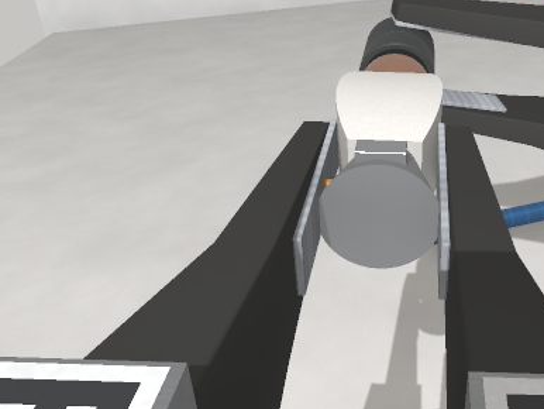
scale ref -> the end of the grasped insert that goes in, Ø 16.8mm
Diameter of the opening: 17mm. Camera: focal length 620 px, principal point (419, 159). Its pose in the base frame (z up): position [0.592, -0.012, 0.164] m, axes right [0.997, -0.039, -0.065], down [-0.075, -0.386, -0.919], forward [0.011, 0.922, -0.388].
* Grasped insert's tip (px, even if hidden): (395, 85)
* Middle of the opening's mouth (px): (396, 80)
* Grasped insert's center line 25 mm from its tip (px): (389, 132)
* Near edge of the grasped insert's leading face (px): (399, 54)
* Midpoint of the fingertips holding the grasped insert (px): (387, 144)
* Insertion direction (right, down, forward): [0.01, -0.49, 0.87]
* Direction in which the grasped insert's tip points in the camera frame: [0.01, -0.49, 0.87]
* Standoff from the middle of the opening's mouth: 8.2 mm
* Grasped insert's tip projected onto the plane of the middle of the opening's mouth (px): (397, 73)
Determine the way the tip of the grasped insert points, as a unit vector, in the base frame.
[0.06, 0.99, 0.11]
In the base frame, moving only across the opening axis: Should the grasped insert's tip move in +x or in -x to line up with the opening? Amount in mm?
0.3 mm -x
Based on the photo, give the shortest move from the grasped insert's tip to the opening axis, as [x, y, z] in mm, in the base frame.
[-0.3, 0.2, -1.9]
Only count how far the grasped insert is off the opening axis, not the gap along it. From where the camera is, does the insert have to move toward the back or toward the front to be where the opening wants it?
back
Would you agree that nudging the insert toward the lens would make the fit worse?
Yes
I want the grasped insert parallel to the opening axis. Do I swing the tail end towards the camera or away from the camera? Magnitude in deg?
0°
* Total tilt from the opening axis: 0°
